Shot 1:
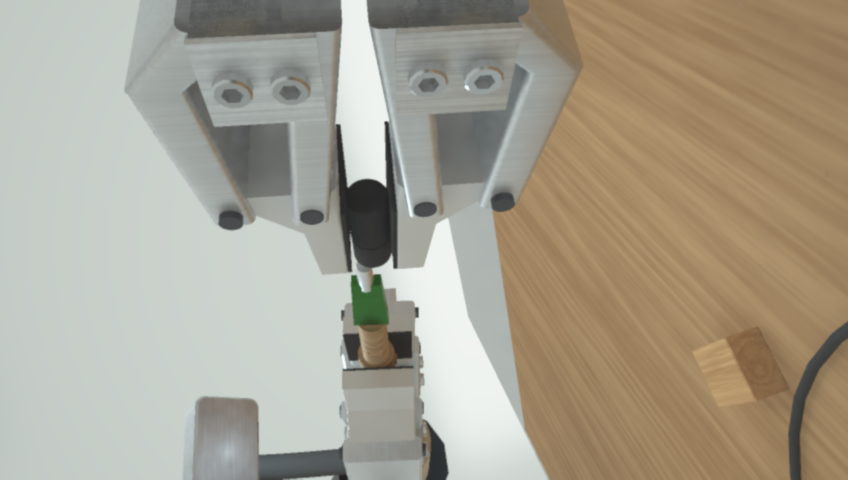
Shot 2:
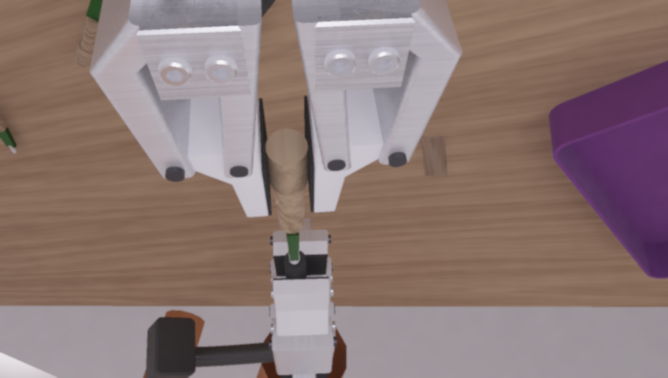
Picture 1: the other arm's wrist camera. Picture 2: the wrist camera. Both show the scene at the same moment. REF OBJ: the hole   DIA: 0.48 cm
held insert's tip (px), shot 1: (363, 265)
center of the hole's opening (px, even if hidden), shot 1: (373, 252)
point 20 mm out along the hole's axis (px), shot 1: (377, 287)
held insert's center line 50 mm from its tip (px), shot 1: (374, 339)
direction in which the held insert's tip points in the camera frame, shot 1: [0.00, -0.51, -0.86]
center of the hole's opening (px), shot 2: (295, 259)
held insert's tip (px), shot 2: (294, 259)
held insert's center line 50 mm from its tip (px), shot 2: (290, 198)
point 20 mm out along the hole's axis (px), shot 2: (293, 239)
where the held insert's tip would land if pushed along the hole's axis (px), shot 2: (294, 265)
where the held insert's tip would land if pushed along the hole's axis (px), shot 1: (362, 253)
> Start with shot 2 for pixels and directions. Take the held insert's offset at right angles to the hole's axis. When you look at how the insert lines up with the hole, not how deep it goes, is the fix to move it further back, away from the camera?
Yes
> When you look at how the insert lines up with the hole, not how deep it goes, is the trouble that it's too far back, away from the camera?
No
